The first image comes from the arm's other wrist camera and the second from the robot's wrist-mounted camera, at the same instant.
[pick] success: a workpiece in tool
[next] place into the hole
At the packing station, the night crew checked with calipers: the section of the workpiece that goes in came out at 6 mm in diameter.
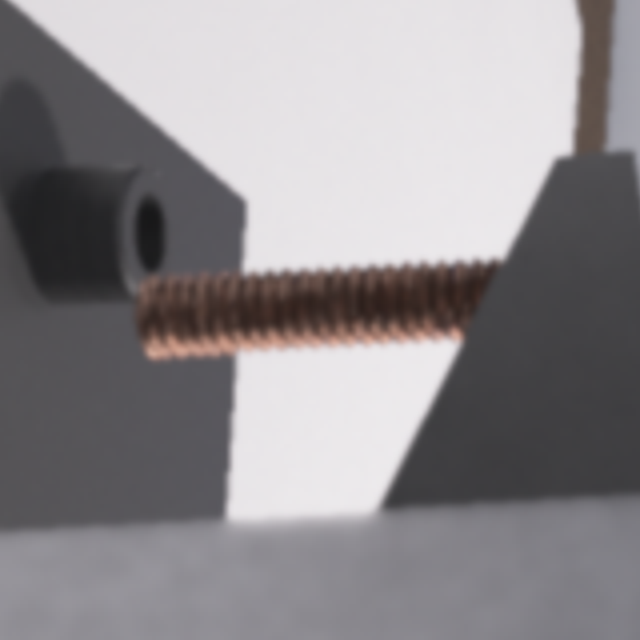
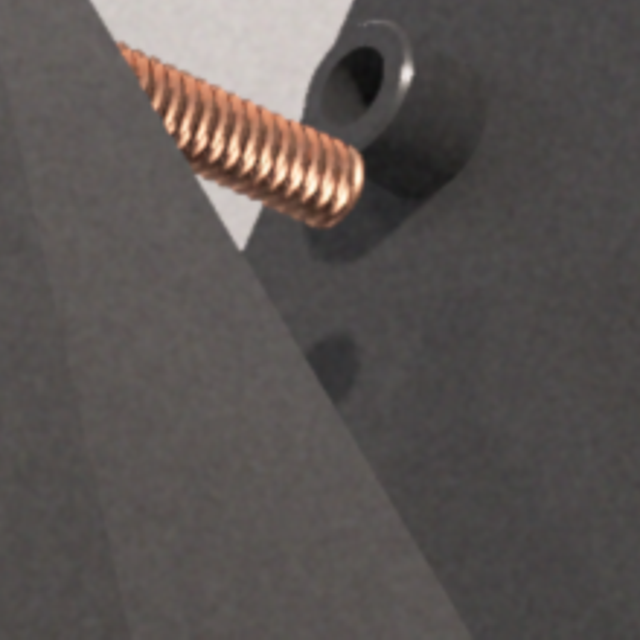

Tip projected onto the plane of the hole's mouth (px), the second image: [380, 211]
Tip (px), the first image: [151, 316]
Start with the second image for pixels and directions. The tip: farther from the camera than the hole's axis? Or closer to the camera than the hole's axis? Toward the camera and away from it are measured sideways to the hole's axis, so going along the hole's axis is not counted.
Closer
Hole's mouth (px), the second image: [352, 86]
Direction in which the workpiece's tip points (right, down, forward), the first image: [-0.98, 0.06, 0.20]
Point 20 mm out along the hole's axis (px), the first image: [401, 225]
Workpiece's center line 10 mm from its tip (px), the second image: [216, 134]
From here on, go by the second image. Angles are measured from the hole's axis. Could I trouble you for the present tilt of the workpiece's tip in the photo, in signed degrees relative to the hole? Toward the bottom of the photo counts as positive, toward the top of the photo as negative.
-3°
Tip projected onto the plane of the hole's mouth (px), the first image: [97, 318]
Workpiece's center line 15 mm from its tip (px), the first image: [351, 305]
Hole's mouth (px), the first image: [150, 233]
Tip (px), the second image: [335, 188]
